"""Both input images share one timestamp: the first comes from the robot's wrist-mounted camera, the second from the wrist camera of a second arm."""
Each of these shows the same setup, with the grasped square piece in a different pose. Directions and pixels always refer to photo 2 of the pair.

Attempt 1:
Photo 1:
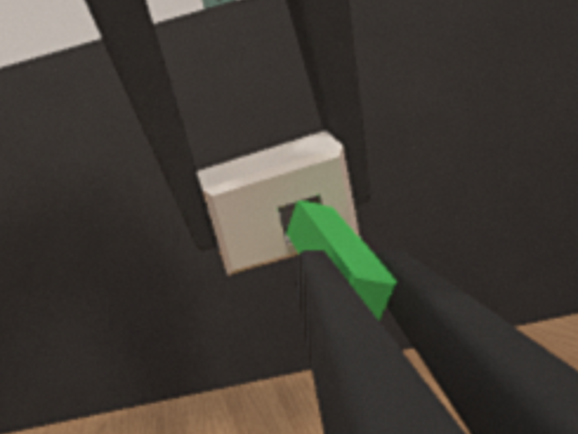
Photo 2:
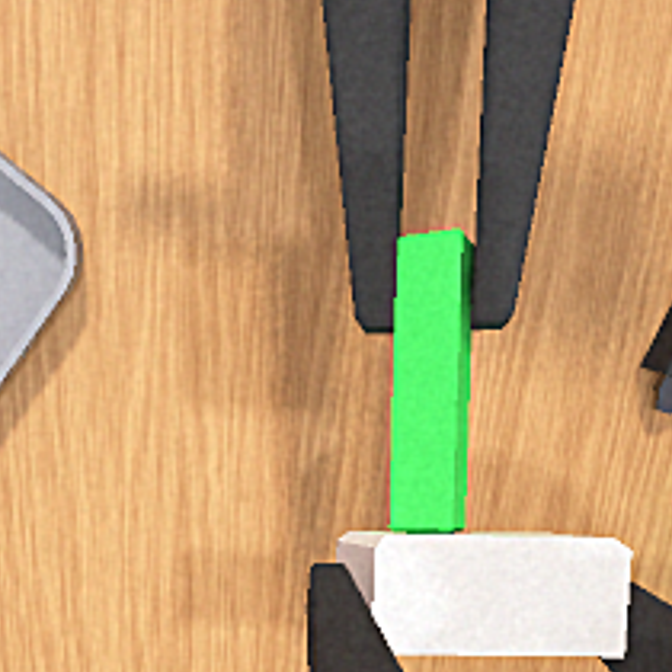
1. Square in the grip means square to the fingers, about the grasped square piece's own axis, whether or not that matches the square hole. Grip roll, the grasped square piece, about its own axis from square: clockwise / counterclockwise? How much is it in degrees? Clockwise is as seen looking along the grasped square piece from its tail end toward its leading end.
12 degrees clockwise
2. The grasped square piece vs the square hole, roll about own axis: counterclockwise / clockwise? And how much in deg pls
30 degrees clockwise
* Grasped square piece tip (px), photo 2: (427, 531)
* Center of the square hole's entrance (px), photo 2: (437, 533)
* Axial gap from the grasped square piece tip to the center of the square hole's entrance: 0.2 mm

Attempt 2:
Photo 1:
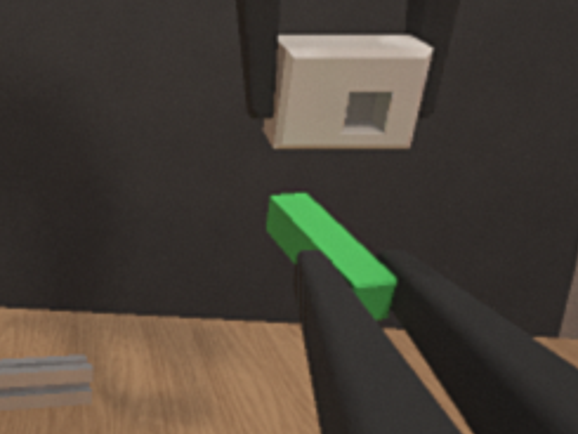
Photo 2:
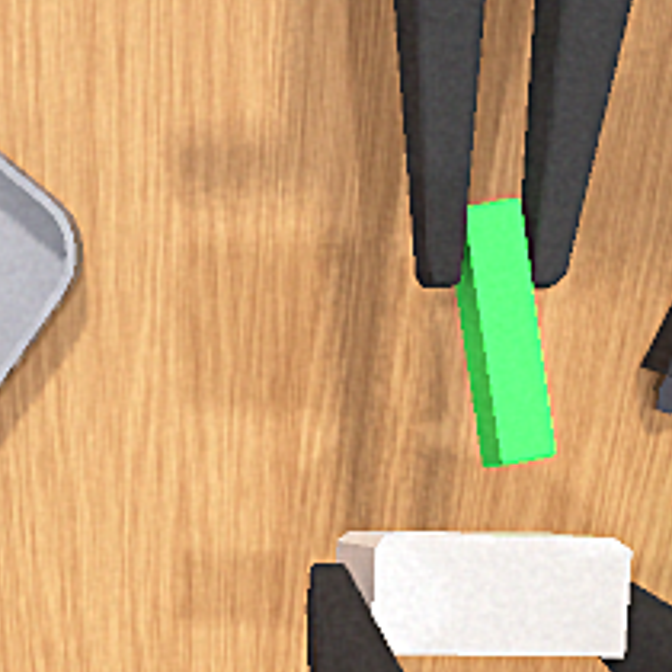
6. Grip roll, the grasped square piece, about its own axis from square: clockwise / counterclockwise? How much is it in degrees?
0 degrees
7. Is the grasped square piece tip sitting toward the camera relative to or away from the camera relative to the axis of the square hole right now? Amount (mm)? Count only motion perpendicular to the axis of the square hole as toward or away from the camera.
26.2 mm away
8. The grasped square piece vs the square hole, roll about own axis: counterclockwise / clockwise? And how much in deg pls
0 degrees
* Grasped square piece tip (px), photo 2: (518, 462)
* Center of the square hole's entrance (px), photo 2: (437, 533)
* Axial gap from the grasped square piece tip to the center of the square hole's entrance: 11.6 mm

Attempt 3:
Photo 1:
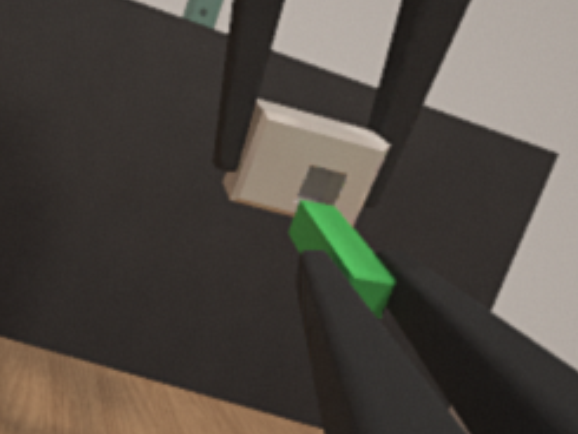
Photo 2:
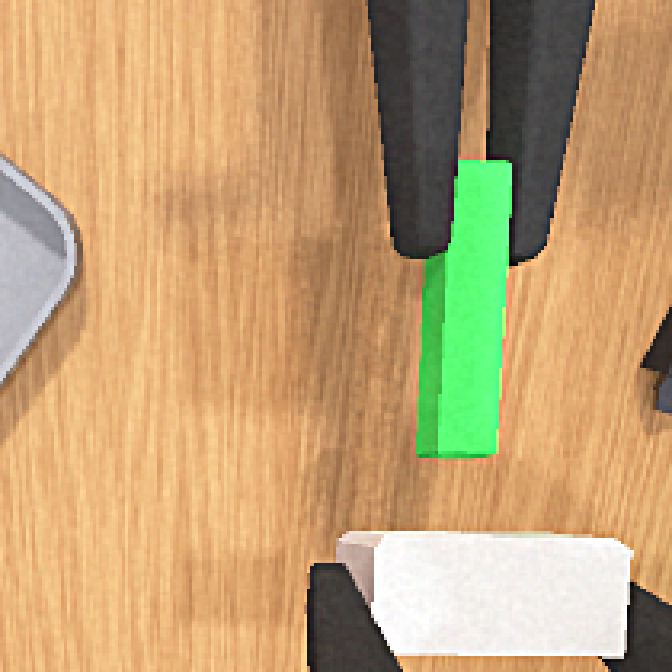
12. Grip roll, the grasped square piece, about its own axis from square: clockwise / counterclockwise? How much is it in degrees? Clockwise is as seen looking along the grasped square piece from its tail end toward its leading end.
11 degrees clockwise
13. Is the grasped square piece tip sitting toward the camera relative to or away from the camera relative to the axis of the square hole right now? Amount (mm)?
6.1 mm away
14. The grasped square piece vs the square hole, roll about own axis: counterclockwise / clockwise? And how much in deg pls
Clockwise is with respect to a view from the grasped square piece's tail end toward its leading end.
4 degrees counterclockwise
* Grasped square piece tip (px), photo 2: (455, 457)
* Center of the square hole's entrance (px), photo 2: (437, 533)
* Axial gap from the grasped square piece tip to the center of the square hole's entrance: 11.6 mm

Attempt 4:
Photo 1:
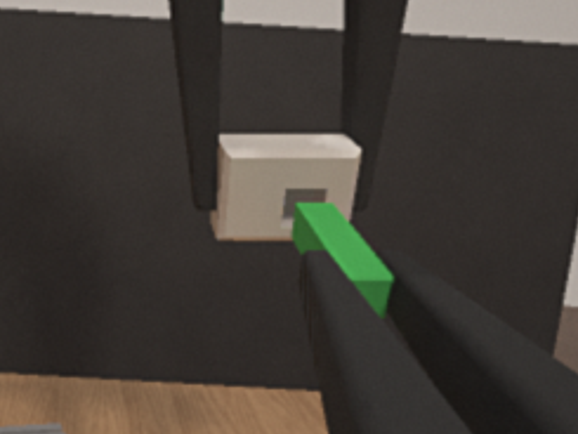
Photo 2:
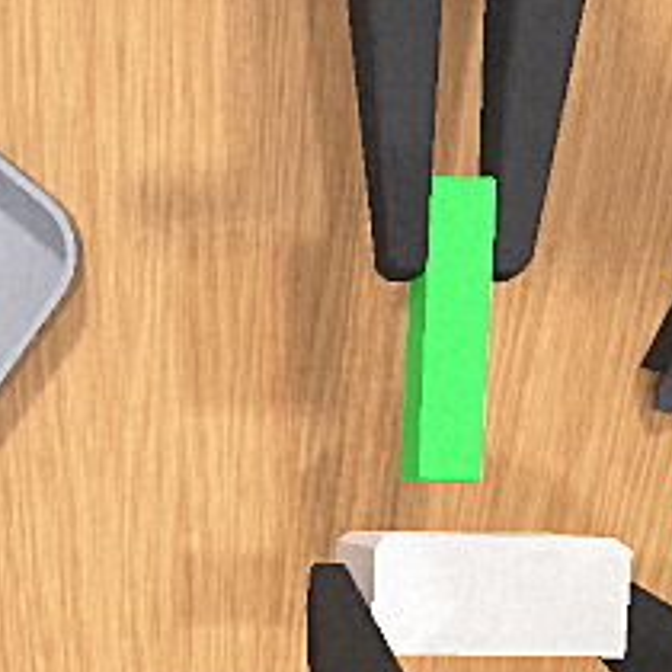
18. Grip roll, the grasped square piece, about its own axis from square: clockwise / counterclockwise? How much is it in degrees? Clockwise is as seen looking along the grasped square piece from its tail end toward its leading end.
0 degrees
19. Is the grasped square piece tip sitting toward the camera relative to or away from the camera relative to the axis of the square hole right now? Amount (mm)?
0.0 mm
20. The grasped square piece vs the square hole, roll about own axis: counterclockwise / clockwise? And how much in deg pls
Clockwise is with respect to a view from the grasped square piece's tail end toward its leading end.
0 degrees
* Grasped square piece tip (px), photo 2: (439, 482)
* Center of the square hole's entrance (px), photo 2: (437, 533)
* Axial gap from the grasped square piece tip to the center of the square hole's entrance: 7.5 mm

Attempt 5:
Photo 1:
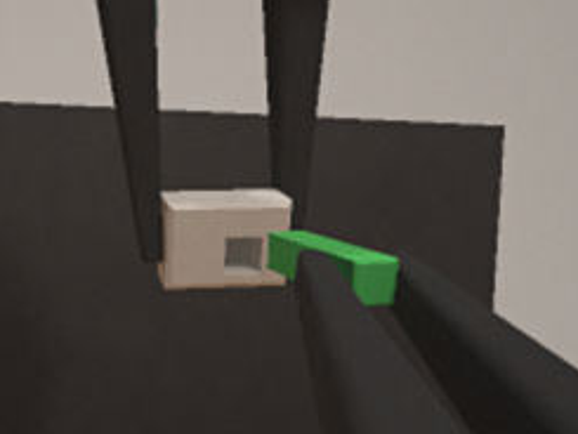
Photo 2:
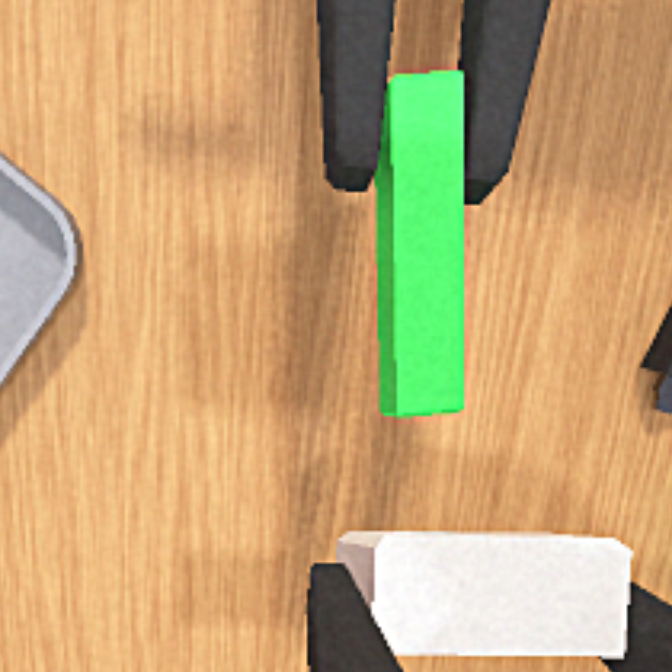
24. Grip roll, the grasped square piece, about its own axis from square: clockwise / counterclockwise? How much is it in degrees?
1 degree counterclockwise
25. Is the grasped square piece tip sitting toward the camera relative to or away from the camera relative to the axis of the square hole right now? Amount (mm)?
8.0 mm toward
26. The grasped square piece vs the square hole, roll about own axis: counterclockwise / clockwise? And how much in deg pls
0 degrees
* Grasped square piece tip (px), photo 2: (420, 414)
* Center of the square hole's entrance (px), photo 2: (437, 533)
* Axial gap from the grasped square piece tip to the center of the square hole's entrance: 16.8 mm
